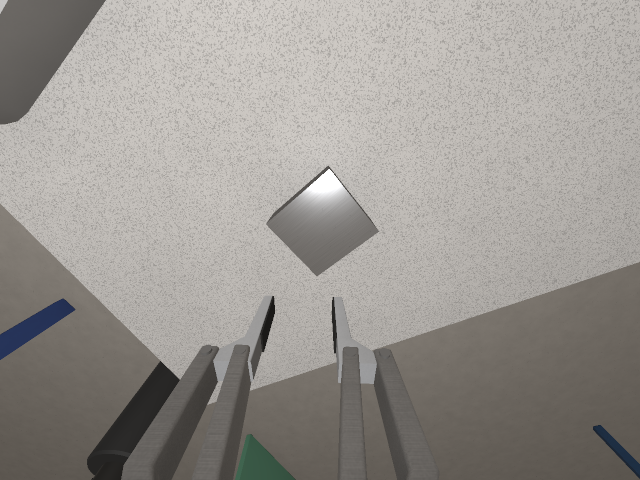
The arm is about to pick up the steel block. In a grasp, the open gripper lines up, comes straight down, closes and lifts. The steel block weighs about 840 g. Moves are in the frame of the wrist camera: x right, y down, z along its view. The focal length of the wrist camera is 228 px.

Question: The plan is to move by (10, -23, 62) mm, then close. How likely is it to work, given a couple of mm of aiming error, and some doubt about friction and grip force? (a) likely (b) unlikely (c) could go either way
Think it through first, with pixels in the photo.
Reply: Open fingertips: (298, 258) and (338, 259)
Their height above the table: 8 mm
Way in: clear.
The fingers overlap it by 23 mm from their tips.
They meet a corner or a slope.
That's too steep for friction to hold.
Answer: b

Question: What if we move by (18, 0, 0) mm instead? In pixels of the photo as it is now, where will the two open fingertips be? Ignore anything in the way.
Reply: (304, 304) and (361, 305)

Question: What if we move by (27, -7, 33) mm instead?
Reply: (317, 283) and (364, 284)

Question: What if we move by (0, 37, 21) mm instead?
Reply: (280, 346) and (330, 347)

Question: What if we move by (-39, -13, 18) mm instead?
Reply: (225, 278) and (275, 279)

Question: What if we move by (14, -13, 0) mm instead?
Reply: (297, 283) and (354, 284)

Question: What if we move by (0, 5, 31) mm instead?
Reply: (282, 298) and (329, 299)

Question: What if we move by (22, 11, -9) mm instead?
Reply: (309, 327) and (370, 328)

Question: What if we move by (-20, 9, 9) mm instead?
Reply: (247, 313) and (301, 314)
